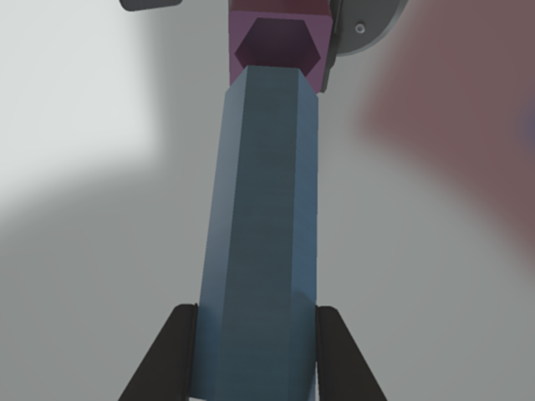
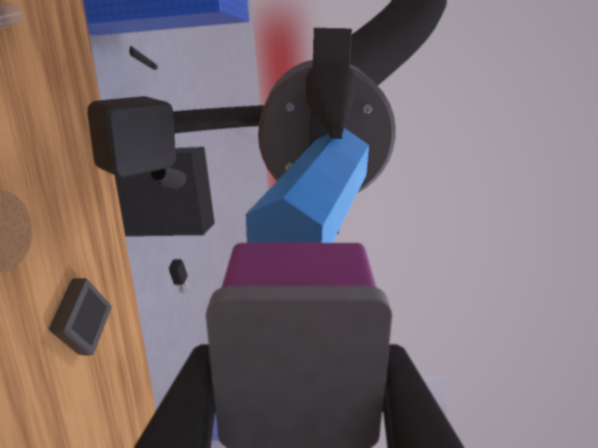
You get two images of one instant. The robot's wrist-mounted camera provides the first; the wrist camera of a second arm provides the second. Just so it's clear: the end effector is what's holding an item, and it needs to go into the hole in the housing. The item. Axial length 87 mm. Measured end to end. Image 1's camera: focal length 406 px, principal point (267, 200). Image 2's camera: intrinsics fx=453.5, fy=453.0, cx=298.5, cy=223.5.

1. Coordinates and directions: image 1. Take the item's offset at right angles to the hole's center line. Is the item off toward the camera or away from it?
toward
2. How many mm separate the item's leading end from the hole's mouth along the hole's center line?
32.7 mm
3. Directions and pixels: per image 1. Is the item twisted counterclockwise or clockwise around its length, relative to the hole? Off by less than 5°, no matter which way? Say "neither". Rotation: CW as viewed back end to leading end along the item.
neither
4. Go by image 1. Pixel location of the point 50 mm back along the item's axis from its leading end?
(261, 247)
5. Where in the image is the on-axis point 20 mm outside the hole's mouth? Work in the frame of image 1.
(278, 86)
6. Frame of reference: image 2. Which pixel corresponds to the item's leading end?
(283, 240)
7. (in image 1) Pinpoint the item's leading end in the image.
(271, 95)
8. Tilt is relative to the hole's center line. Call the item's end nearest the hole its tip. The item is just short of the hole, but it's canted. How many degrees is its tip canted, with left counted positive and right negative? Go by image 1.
-4°
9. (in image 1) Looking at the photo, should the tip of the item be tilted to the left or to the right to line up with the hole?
To the left.
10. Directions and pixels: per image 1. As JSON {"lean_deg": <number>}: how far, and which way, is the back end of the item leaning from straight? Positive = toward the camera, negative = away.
{"lean_deg": -17}
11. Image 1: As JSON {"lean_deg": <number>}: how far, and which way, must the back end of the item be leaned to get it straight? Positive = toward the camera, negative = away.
{"lean_deg": 17}
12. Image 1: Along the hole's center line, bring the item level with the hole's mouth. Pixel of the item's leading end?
(271, 43)
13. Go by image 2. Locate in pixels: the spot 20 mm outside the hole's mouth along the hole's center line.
(298, 267)
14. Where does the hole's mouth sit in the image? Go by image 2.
(298, 306)
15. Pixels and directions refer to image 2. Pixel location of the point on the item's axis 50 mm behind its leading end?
(322, 184)
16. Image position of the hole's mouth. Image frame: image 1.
(277, 56)
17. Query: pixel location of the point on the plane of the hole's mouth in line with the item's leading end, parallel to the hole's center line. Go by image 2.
(279, 297)
